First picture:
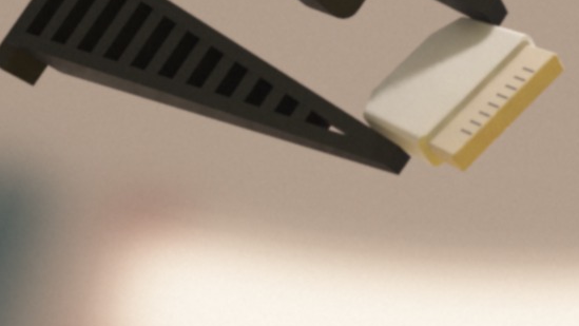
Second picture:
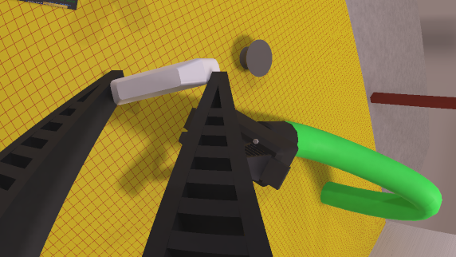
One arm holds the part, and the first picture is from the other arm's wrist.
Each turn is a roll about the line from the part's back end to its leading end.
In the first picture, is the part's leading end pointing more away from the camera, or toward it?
toward
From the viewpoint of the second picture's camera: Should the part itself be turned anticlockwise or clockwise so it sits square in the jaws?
clockwise
